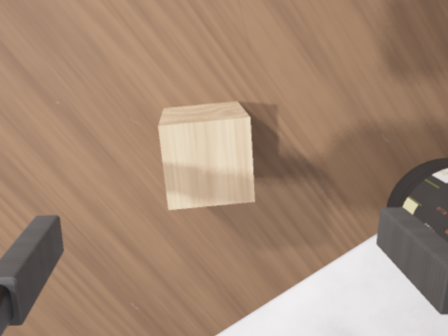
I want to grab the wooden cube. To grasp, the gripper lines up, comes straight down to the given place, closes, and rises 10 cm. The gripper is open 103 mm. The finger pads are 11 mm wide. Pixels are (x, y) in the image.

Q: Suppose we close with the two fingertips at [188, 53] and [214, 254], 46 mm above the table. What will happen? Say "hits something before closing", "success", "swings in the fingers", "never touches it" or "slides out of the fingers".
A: never touches it
